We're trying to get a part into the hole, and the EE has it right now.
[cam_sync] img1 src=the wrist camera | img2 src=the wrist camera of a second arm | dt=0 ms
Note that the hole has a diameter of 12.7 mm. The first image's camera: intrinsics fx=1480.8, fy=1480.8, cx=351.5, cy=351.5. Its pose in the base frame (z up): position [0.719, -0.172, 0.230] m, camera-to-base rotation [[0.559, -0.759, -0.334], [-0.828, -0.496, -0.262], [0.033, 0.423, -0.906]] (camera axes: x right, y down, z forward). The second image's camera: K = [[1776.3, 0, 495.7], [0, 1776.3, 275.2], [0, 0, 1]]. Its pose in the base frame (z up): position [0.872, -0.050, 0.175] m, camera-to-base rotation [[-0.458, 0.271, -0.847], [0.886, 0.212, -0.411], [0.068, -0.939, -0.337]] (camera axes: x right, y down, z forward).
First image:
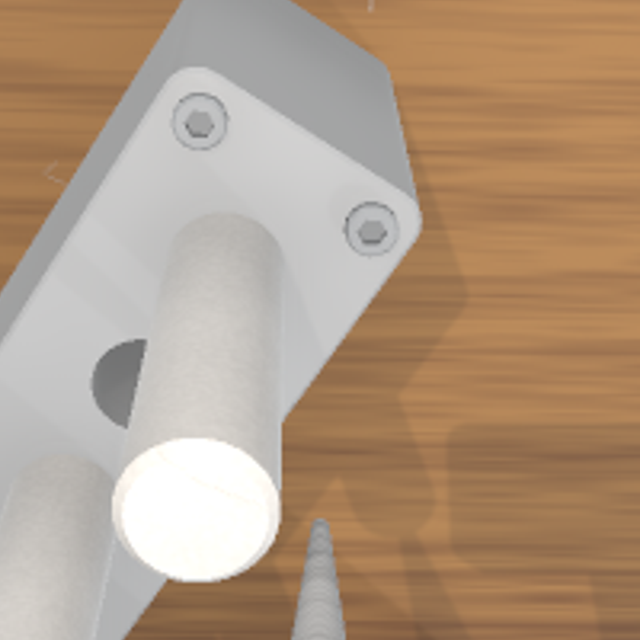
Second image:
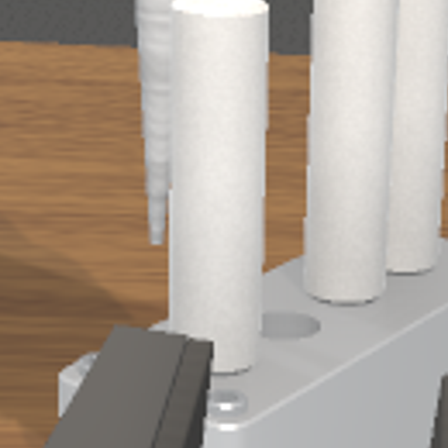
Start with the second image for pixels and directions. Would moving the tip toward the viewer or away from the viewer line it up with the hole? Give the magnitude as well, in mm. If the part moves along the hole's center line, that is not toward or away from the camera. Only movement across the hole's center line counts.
toward, 15.7 mm

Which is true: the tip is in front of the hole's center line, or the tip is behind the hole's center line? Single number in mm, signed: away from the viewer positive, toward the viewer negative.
15.7

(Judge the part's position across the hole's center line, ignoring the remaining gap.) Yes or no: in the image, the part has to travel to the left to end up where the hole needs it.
No
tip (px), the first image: x=320, y=525
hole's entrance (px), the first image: x=143, y=386
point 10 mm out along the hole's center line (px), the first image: x=135, y=424
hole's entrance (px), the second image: x=282, y=325
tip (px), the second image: x=156, y=243
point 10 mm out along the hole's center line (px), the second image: x=284, y=268
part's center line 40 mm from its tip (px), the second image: x=162, y=12
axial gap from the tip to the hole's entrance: 8.6 mm
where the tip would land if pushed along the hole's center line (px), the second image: x=156, y=290
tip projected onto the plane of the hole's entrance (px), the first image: x=319, y=490
